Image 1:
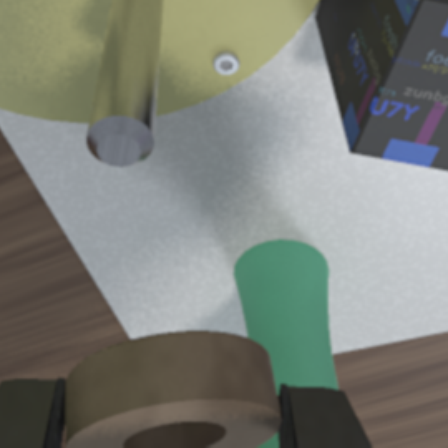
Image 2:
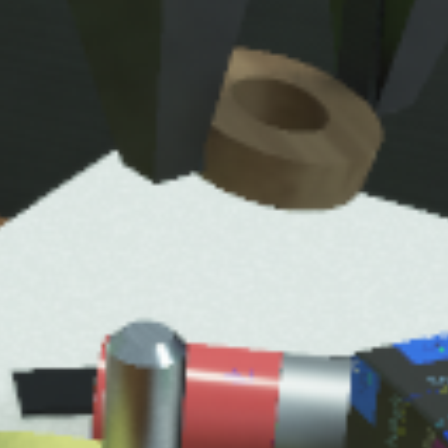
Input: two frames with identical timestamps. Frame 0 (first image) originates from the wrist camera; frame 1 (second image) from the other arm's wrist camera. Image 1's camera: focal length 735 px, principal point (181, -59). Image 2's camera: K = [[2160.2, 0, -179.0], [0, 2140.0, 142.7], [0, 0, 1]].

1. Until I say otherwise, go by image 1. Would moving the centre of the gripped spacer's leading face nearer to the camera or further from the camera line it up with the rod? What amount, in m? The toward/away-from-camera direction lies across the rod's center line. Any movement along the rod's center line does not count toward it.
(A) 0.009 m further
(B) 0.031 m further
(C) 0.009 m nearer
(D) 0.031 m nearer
C
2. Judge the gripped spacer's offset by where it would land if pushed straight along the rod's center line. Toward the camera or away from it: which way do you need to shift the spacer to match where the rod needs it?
Toward
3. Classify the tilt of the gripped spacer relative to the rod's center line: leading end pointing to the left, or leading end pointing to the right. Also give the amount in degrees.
8.4° left
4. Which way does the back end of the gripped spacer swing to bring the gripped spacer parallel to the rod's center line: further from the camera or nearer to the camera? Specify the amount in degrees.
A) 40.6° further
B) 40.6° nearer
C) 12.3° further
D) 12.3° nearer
D
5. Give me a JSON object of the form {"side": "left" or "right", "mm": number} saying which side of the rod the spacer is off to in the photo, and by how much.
{"side": "right", "mm": 9}
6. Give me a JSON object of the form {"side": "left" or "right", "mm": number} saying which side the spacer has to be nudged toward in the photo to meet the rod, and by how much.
{"side": "left", "mm": 9}
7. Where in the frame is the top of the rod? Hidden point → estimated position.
(119, 151)
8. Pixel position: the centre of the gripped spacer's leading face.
(168, 372)
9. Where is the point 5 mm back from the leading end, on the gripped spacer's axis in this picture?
(172, 416)
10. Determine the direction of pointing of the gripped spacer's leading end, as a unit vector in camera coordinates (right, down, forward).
[-0.11, -0.65, 0.75]
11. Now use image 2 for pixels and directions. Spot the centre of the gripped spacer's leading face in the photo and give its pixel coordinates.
(261, 152)
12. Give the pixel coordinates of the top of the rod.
(147, 333)
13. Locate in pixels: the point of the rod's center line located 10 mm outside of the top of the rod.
(151, 269)
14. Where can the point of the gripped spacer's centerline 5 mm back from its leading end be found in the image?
(274, 120)
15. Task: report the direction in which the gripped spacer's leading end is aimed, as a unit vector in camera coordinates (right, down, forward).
[-0.21, 0.82, 0.53]
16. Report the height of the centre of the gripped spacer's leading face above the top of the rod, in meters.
0.029
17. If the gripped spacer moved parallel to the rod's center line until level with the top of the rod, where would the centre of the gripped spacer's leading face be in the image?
(246, 346)
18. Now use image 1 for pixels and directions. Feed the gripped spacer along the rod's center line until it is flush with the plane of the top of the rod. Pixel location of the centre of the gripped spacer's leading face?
(174, 196)
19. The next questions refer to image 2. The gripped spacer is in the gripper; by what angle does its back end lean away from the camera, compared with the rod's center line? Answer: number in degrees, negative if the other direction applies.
-4.5
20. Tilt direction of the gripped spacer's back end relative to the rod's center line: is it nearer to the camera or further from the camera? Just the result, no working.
nearer
